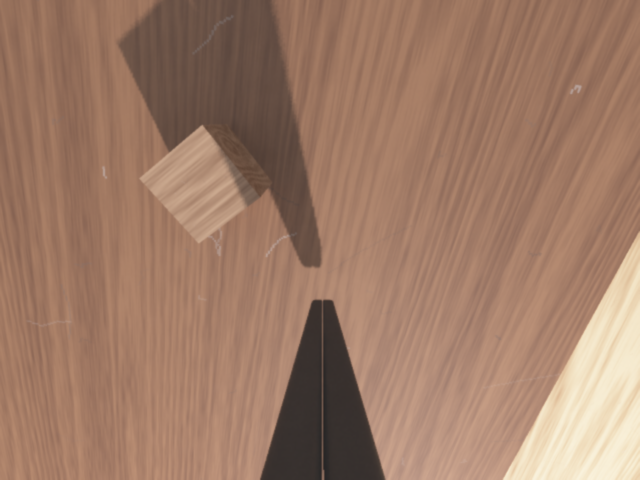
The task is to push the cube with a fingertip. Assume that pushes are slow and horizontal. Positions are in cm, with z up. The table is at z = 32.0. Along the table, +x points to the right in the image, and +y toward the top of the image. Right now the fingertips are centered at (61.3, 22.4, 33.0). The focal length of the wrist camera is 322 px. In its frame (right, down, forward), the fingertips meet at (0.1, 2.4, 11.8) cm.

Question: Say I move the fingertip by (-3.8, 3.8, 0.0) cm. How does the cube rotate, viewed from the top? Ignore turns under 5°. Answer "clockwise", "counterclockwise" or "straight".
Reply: clockwise

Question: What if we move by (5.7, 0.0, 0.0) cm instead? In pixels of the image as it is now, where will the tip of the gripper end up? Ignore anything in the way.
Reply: (478, 307)

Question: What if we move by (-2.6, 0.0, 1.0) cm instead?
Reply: (247, 323)

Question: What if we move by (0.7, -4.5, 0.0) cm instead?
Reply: (340, 400)

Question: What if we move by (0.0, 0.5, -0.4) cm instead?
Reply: (322, 289)
